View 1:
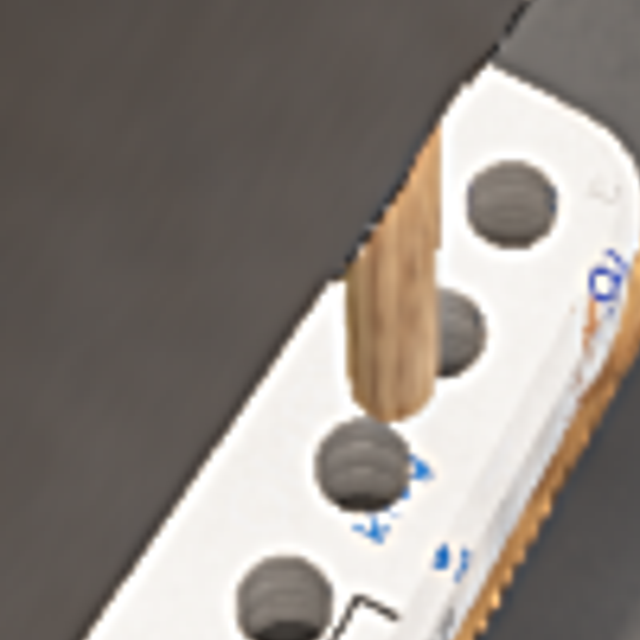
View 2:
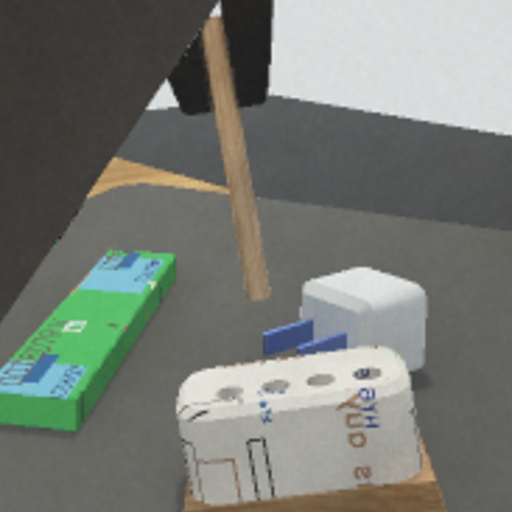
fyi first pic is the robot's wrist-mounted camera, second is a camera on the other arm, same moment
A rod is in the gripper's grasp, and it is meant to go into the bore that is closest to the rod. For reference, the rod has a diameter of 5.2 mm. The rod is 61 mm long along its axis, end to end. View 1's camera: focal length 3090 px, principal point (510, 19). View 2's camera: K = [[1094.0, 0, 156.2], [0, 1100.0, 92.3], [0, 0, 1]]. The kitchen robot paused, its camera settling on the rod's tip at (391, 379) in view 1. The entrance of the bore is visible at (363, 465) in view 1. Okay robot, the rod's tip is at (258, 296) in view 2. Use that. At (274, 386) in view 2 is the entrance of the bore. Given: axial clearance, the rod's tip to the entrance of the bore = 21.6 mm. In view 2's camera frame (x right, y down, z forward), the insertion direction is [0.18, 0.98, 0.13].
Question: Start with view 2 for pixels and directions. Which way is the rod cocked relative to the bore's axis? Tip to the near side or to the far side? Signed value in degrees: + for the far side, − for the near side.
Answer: -1
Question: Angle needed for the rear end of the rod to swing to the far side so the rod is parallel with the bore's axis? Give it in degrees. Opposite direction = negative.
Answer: -1
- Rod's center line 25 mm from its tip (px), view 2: (239, 184)
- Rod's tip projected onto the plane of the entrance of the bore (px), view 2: (274, 389)
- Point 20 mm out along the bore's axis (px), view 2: (260, 300)
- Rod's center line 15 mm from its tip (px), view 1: (390, 294)
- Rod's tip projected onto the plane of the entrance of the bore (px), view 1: (387, 479)
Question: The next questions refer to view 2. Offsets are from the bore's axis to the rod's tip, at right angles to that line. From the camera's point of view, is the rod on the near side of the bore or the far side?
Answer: The near side.
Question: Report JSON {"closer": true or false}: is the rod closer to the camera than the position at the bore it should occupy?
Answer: {"closer": true}
